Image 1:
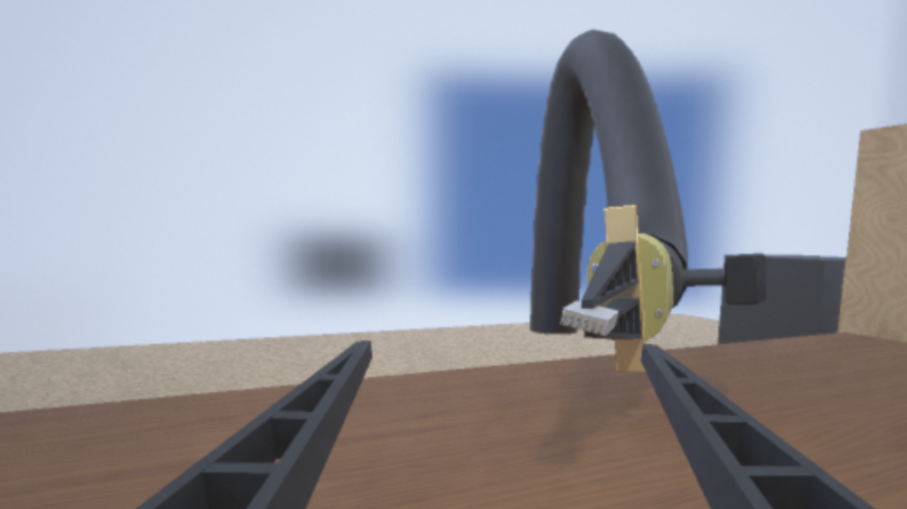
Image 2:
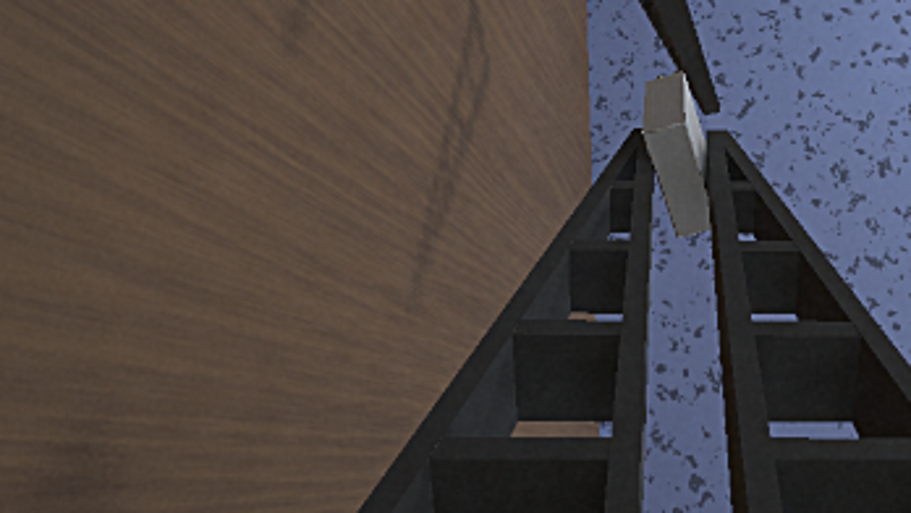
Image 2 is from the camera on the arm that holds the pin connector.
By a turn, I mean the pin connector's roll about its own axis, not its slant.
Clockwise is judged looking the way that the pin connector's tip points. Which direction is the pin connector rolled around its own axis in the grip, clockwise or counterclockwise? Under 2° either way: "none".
Counterclockwise
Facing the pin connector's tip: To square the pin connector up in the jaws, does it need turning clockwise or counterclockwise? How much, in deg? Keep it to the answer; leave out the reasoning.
17° counterclockwise
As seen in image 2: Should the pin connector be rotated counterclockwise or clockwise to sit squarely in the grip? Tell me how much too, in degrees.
17° clockwise
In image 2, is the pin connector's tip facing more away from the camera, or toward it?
Away
